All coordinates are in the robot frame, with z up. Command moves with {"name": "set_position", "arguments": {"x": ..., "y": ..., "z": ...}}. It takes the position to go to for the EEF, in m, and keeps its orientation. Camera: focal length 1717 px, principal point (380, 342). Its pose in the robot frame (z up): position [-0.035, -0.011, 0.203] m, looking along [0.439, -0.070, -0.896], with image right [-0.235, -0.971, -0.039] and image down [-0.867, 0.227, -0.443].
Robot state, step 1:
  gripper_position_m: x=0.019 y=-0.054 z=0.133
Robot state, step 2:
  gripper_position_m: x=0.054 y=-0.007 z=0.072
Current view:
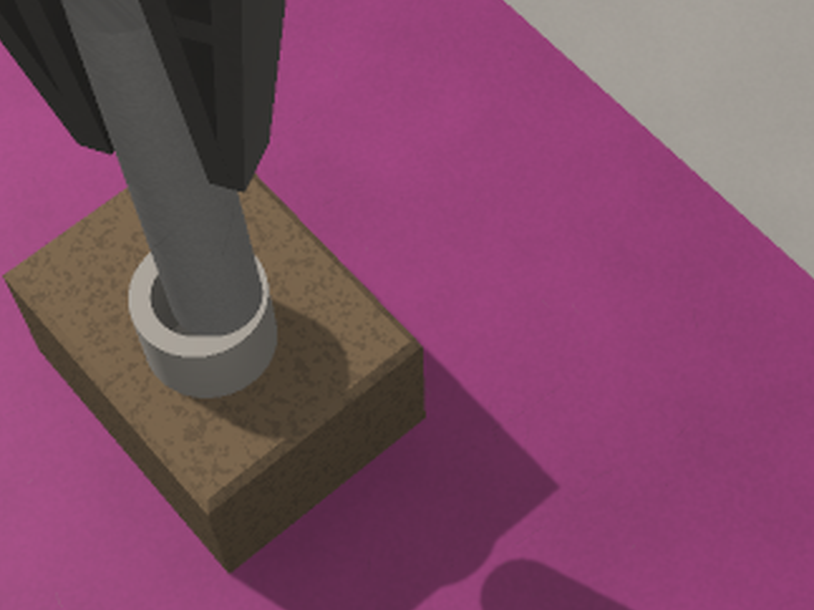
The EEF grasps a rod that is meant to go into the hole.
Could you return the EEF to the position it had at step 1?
{"name": "set_position", "arguments": {"x": 0.019, "y": -0.054, "z": 0.133}}
